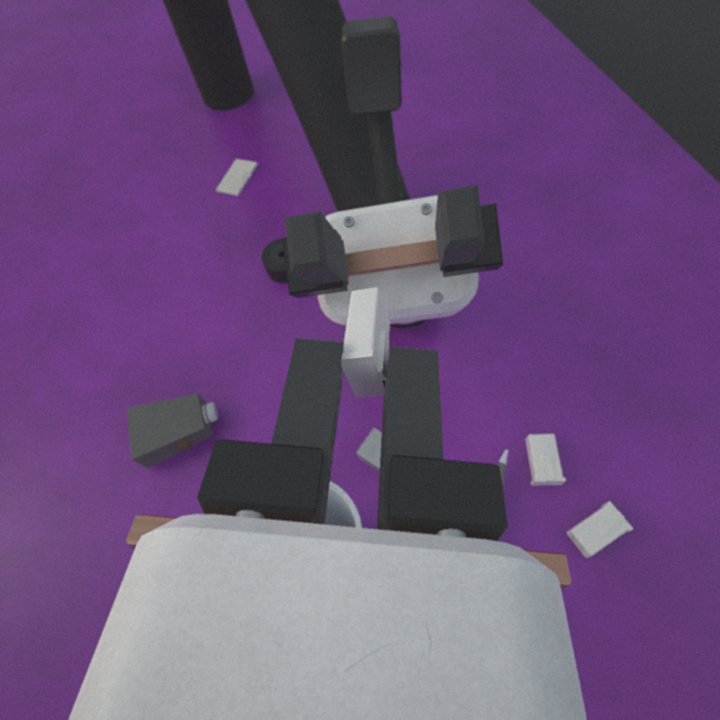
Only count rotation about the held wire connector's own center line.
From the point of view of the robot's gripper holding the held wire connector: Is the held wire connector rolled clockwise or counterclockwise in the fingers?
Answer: counterclockwise
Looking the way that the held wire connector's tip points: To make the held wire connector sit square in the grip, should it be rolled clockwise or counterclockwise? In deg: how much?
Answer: 18° clockwise
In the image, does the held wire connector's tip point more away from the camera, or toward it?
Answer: away
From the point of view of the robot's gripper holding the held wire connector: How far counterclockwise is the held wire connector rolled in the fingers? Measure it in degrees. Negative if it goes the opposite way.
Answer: 18
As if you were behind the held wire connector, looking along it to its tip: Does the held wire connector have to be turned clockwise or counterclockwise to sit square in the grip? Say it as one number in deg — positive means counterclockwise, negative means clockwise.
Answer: -18
